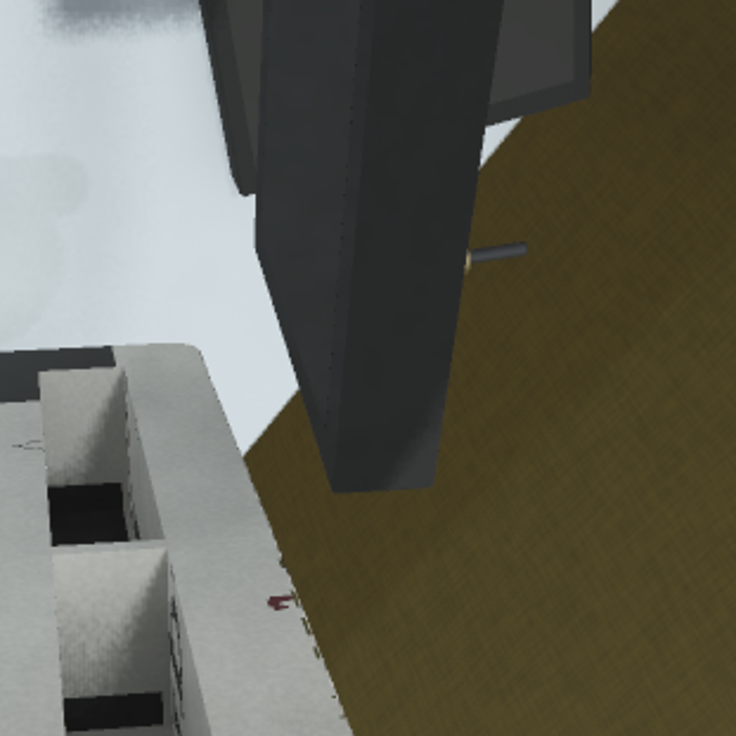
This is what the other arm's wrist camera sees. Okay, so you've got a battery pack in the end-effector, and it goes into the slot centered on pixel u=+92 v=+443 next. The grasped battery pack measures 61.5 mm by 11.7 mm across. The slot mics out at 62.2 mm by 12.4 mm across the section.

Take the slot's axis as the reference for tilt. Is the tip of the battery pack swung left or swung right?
It's swung left.
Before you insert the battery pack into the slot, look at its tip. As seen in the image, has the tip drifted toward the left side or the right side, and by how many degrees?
The left side, 1.6 degrees
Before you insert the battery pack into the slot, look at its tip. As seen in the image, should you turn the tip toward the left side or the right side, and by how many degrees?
The right side, 1.6 degrees
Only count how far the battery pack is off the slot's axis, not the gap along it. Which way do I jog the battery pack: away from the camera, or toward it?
toward
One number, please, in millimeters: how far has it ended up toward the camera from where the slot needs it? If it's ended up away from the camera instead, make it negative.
-8.6 mm
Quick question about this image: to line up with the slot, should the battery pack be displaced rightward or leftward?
It should be displaced leftward.
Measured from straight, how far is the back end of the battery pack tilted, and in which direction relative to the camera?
12.8°, toward the camera
